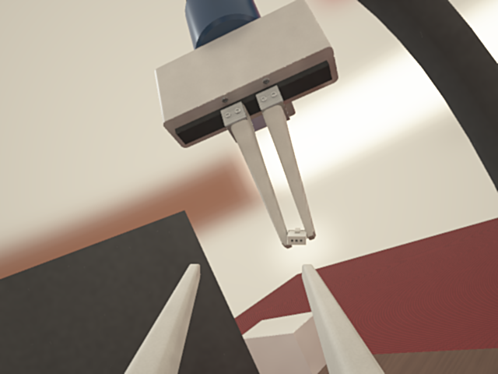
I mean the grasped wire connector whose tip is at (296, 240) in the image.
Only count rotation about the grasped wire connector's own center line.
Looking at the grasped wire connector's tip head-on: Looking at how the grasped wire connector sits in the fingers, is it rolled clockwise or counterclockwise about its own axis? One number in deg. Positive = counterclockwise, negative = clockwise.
-20
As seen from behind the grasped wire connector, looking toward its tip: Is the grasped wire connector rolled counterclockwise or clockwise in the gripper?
Counterclockwise
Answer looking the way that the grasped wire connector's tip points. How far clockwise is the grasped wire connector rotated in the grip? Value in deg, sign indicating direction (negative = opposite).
-20
